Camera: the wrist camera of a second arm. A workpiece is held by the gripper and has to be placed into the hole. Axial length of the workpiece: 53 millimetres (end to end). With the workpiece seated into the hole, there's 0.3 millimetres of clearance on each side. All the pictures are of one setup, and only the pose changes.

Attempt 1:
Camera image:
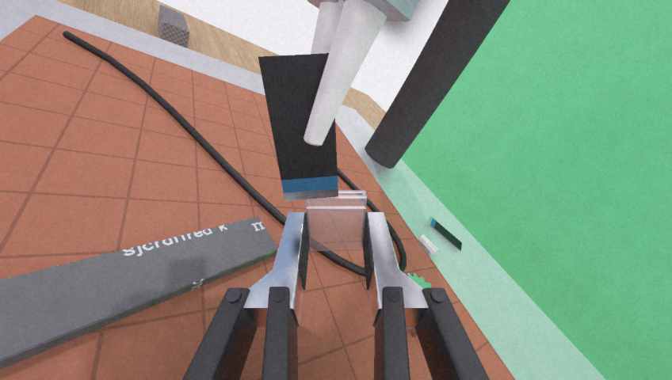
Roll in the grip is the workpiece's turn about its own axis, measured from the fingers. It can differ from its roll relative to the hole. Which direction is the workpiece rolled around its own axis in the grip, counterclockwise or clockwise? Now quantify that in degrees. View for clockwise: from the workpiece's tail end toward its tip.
24° clockwise
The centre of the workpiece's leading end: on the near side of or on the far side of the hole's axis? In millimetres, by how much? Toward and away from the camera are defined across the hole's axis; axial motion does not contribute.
4.9 mm to the near side
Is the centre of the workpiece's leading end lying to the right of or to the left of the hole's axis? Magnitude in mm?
10.5 mm left
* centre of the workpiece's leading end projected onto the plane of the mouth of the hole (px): (312, 201)
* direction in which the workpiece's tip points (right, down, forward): [0.04, 0.85, 0.53]
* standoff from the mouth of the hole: 1.7 mm

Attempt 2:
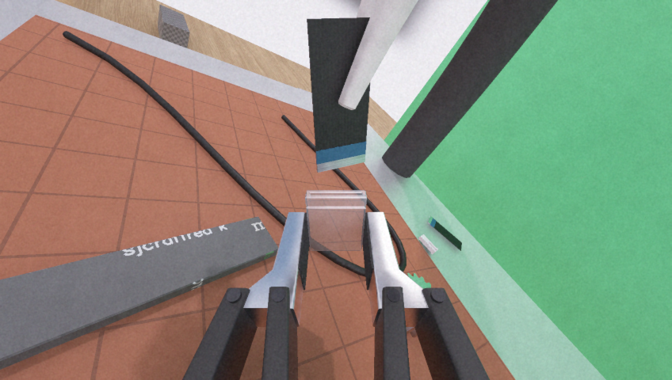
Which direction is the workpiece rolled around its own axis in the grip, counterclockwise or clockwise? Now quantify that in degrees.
0°
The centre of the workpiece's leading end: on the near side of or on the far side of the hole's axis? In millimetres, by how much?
5.6 mm to the far side
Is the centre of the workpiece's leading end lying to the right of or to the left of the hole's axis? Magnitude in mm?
2.4 mm right
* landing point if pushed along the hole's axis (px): (341, 186)
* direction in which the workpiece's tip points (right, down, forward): [0.01, 0.80, 0.60]
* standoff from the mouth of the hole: 10.6 mm

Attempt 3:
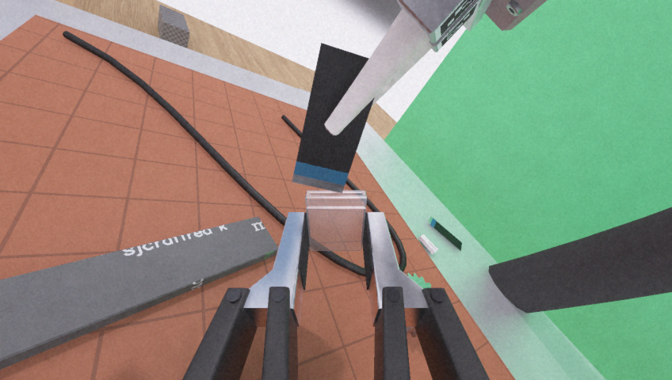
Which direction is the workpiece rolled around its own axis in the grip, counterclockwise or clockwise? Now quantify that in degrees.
26° counterclockwise
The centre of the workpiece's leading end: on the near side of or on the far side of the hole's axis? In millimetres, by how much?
0.8 mm to the far side
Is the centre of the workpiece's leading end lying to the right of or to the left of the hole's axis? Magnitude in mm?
8.1 mm left
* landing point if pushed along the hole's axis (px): (317, 193)
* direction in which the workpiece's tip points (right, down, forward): [-0.27, 0.83, 0.49]
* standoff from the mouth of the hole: 3.2 mm

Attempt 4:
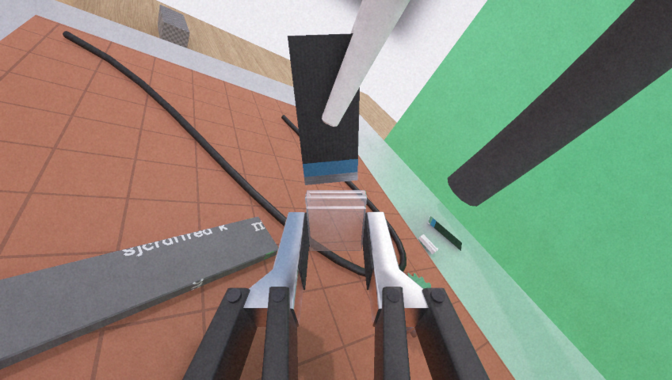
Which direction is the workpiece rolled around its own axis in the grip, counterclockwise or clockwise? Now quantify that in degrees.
8° counterclockwise
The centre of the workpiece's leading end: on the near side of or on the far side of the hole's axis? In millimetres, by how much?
0.6 mm to the near side
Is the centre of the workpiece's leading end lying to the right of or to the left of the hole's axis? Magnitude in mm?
1.9 mm left
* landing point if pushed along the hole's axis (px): (331, 194)
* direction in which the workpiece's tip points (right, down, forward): [0.03, 0.83, 0.56]
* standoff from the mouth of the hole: 6.6 mm

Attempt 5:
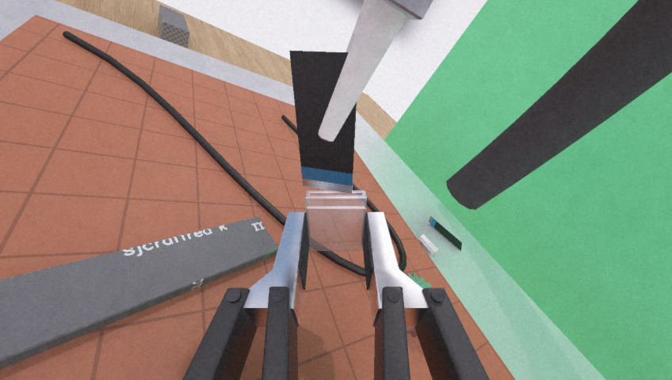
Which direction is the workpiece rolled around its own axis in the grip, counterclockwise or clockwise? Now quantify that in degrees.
15° clockwise
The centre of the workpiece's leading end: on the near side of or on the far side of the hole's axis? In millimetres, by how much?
0.7 mm to the far side
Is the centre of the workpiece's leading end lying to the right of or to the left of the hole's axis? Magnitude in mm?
4.0 mm left
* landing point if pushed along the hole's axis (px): (327, 192)
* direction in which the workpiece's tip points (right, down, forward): [0.00, 0.81, 0.59]
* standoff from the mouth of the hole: 2.1 mm

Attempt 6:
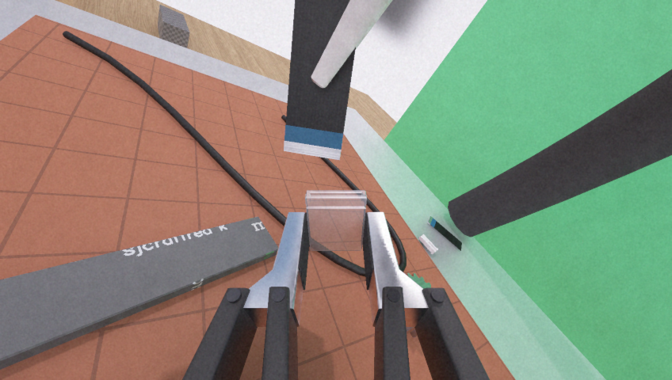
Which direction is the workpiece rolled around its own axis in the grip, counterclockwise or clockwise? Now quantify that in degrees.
1° clockwise
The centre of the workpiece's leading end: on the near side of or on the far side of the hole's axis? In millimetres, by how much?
0.7 mm to the near side
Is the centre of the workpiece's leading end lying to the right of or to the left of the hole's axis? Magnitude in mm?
9.7 mm left
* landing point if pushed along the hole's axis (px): (314, 195)
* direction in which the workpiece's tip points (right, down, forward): [-0.14, 0.95, 0.29]
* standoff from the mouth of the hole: 19.7 mm

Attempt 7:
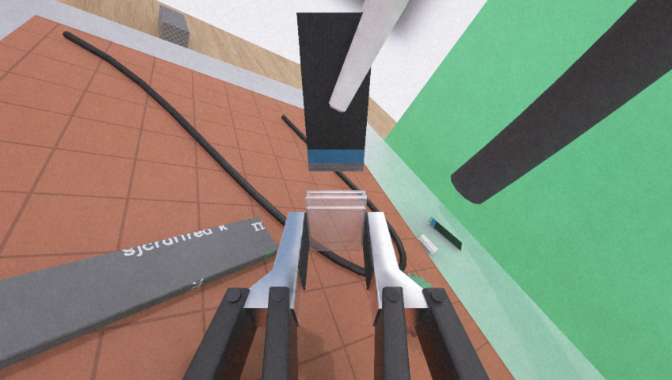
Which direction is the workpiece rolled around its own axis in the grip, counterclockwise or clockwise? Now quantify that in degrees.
0°
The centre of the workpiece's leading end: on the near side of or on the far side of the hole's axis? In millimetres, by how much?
0.0 mm
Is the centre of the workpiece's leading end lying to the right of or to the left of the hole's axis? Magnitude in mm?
0.0 mm
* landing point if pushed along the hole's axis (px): (335, 193)
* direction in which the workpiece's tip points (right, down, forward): [0.00, 0.81, 0.59]
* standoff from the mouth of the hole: 11.9 mm

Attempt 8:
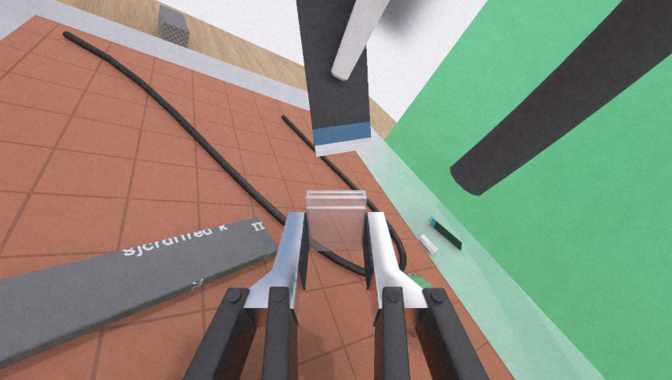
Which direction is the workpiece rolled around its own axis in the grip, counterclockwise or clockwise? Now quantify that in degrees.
20° counterclockwise
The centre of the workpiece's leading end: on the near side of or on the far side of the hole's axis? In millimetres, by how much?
2.1 mm to the near side
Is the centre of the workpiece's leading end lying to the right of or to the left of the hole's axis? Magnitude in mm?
3.3 mm right
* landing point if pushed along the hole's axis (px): (343, 196)
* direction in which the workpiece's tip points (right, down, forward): [0.10, 0.94, 0.34]
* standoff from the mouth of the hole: 21.6 mm
